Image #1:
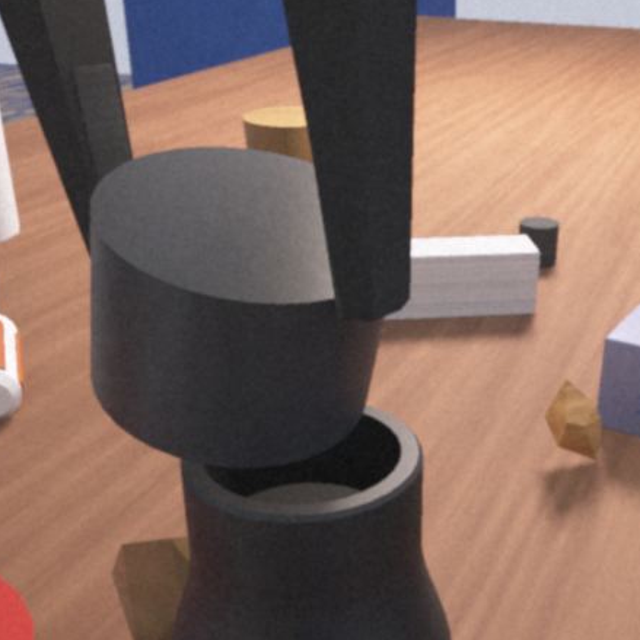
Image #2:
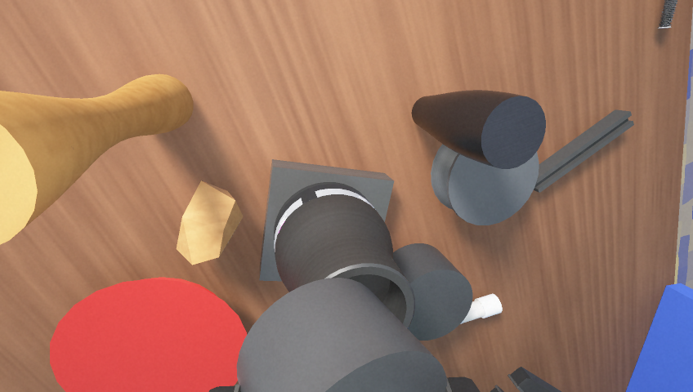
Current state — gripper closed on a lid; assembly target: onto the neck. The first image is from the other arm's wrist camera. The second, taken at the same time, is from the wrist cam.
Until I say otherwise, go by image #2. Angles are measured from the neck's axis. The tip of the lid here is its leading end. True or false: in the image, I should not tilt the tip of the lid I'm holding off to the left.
True
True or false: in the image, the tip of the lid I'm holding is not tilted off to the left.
False
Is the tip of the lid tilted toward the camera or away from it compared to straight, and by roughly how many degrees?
Toward the camera, 4.5°
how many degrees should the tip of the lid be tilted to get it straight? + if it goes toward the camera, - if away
-4.5°
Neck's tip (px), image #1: (302, 450)
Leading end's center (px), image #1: (233, 375)
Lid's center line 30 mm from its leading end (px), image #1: (249, 223)
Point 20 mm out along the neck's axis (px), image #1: (298, 341)
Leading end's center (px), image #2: (315, 345)
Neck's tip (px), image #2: (360, 317)
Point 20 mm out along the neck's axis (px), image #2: (378, 363)
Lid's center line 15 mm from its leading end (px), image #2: (337, 383)
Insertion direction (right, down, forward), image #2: [-0.22, -0.34, 0.92]
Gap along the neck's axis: 8.7 mm
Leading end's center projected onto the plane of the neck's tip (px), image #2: (312, 326)
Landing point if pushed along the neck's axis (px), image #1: (236, 420)
